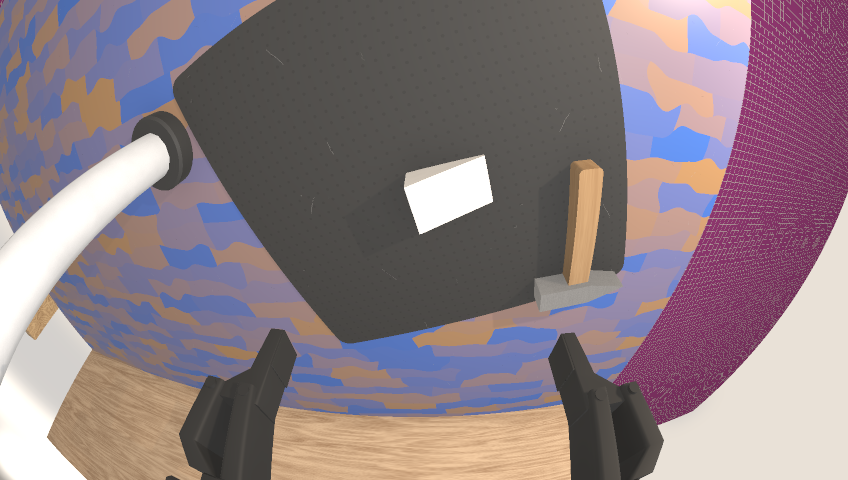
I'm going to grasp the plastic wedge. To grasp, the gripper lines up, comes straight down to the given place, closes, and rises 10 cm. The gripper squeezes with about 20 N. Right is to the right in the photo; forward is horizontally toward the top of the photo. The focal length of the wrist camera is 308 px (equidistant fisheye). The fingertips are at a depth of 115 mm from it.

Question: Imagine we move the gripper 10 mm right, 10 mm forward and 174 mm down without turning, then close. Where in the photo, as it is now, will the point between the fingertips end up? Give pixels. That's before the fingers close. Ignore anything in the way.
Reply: (436, 161)

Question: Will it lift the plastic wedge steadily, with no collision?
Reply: No

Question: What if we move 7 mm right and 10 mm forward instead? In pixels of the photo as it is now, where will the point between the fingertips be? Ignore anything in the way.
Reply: (441, 335)

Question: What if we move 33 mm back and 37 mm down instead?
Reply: (423, 329)
